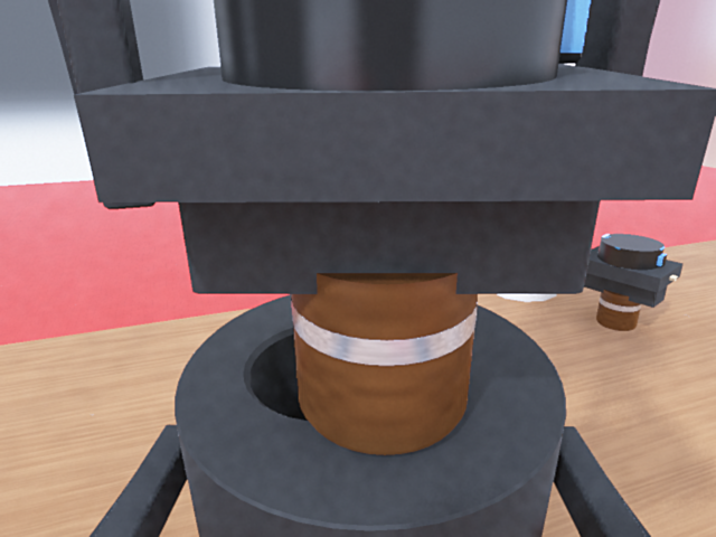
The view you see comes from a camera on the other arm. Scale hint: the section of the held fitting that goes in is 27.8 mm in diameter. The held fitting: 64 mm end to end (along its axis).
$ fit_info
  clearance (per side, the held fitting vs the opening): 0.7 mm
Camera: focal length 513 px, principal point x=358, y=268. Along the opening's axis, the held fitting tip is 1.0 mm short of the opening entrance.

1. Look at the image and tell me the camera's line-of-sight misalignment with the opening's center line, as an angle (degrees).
55
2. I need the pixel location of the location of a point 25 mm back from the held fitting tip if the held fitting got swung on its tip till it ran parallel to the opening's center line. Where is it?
x=384, y=260
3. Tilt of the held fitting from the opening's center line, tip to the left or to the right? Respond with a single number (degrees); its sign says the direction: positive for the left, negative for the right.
0
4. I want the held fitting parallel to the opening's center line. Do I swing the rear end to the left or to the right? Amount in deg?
0°
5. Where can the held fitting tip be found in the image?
x=382, y=396
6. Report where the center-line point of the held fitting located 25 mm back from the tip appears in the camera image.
x=384, y=260
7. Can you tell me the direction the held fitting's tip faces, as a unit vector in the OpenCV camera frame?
[0.01, 0.91, 0.42]
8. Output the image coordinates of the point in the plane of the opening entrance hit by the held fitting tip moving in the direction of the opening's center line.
x=382, y=401
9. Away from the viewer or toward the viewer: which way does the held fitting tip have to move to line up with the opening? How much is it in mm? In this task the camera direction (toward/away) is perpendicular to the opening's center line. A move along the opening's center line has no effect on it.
11 mm away
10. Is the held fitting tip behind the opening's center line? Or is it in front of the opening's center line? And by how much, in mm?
11 mm in front
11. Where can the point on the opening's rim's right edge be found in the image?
x=405, y=362
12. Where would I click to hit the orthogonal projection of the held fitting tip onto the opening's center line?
x=327, y=359
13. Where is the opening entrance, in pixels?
x=328, y=364
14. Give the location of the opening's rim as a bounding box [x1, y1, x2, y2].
[249, 324, 406, 416]
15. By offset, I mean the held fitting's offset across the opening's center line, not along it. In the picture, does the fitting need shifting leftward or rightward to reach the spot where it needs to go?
It needs shifting leftward.
